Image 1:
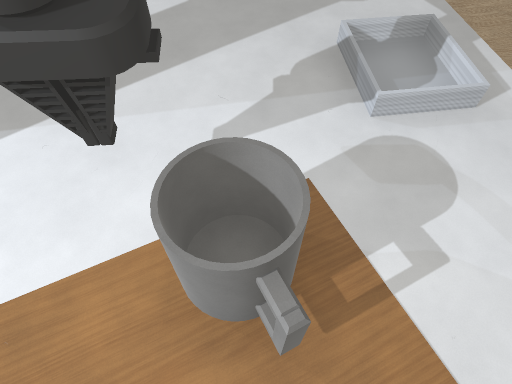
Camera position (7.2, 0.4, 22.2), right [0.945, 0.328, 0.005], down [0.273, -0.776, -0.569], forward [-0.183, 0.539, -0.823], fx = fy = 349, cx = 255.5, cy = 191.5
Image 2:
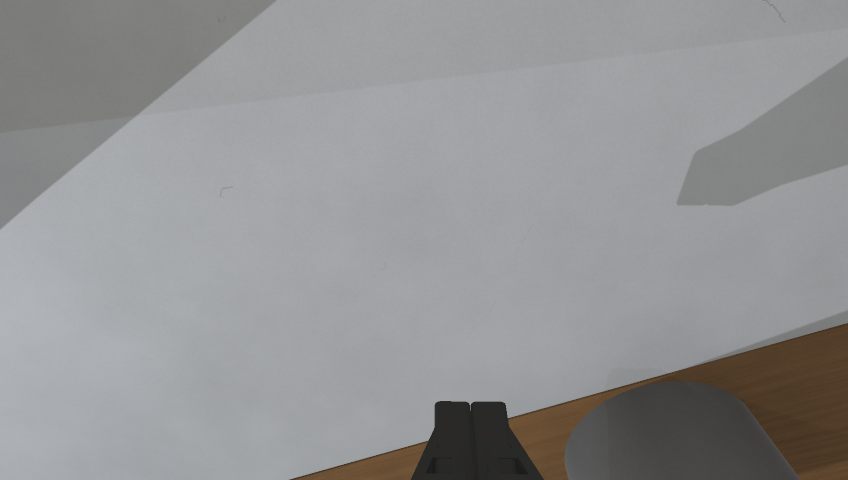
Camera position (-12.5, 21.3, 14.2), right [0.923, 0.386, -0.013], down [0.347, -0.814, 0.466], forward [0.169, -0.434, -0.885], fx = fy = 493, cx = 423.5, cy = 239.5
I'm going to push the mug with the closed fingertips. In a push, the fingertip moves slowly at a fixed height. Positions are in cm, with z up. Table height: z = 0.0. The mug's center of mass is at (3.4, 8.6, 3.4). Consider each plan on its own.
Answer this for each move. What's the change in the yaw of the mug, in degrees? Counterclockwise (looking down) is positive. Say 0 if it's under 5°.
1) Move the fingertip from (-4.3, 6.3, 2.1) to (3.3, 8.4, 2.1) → 0
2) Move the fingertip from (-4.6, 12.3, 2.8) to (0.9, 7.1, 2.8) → 32
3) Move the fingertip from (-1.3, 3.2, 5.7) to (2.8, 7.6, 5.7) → 0
